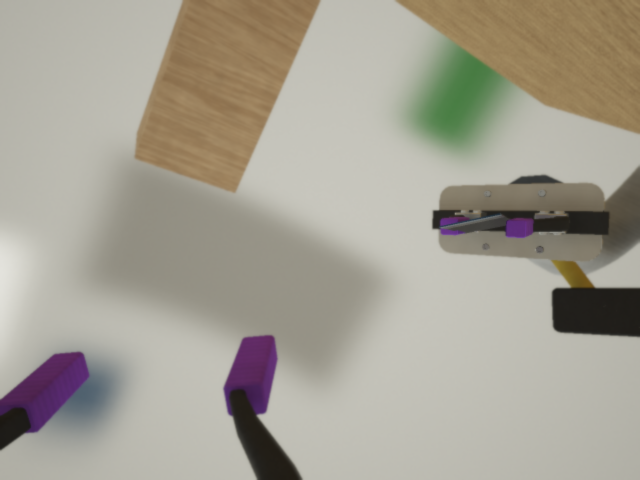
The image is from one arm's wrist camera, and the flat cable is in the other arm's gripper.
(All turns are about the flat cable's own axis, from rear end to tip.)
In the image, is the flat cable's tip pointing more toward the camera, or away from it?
Toward
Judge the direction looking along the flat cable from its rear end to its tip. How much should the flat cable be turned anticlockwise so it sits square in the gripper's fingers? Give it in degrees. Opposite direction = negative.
14
